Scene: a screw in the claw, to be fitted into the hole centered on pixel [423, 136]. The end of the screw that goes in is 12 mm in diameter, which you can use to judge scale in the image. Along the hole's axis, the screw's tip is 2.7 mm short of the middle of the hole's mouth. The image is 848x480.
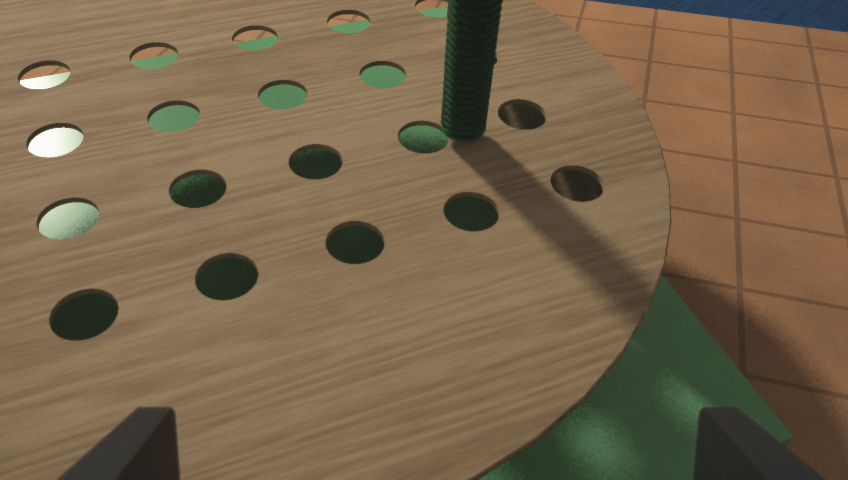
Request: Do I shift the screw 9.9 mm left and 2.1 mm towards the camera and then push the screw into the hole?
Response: No. Swing the screw's back end 7° away from the camera, pivoting on its tip. Then make that move, and guide it straight in.
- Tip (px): (463, 126)
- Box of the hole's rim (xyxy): [397, 120, 448, 153]
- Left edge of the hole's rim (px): (397, 134)
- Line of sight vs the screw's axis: 45°
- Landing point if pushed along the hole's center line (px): (462, 135)
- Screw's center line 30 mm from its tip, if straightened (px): (475, 23)
